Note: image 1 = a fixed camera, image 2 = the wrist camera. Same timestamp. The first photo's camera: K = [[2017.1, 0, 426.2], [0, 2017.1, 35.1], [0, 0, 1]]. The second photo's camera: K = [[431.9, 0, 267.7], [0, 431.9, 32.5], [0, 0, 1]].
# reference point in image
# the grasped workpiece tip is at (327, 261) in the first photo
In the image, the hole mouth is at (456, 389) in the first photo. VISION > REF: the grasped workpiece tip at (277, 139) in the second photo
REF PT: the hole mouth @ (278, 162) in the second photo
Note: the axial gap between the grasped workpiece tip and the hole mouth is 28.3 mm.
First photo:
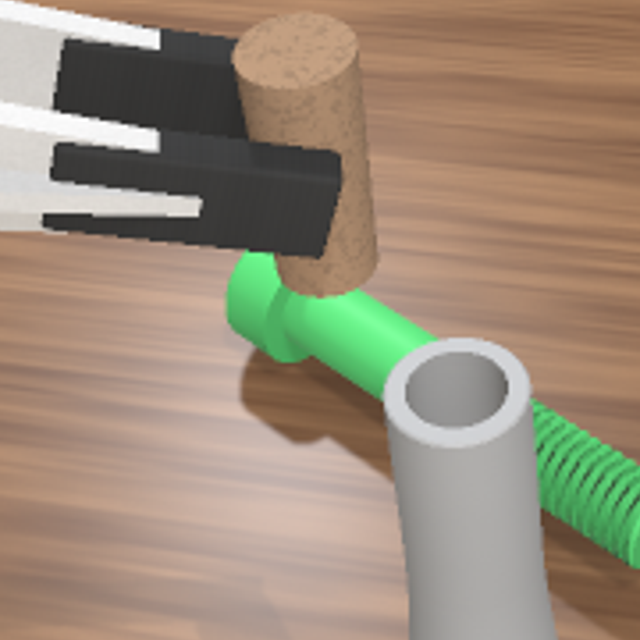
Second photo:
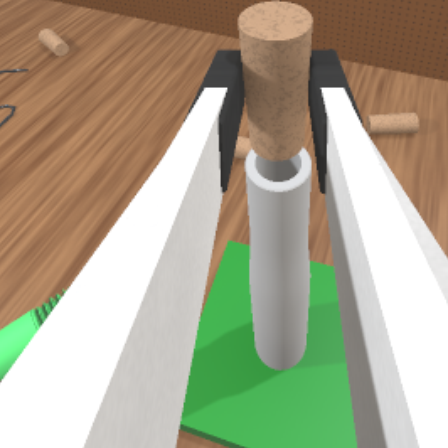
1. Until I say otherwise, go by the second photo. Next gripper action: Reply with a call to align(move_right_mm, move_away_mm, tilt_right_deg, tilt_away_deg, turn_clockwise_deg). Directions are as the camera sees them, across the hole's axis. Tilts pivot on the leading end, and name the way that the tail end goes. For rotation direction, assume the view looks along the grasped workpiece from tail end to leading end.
align(0.3, 16.0, 0, 0, 0)
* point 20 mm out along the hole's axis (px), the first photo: (446, 290)
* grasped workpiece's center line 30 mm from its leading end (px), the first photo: (301, 92)
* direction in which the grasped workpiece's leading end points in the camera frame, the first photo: [0.08, 0.80, 0.59]
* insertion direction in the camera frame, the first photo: [0.08, 0.80, 0.59]
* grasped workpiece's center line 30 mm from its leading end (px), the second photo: (275, 45)
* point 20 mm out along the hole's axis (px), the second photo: (277, 118)
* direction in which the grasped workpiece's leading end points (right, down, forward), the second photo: [0.02, 0.83, 0.55]
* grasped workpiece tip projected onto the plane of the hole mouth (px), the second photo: (278, 205)
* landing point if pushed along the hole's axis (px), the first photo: (348, 403)
